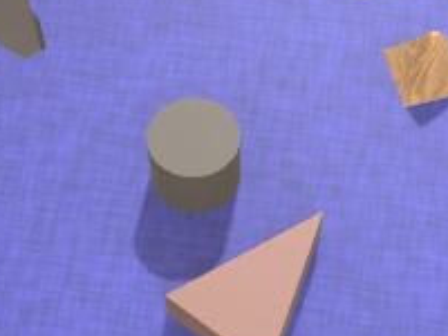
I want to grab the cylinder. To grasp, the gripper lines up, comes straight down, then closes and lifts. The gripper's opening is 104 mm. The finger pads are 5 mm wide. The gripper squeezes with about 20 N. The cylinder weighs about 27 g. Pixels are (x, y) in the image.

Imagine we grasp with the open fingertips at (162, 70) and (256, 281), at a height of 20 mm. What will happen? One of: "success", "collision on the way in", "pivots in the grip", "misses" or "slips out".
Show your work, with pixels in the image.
Way in: clear.
The fingers overlap it by 8 mm from their tips.
Width at the pads: 36 mm
Once gripped, the pads press on it head-on.
Weight: about 27 g
Center of mass: (195, 156), 1 mm horizontally from the middle of where it's gripped
The pads can hold that.
Answer: success
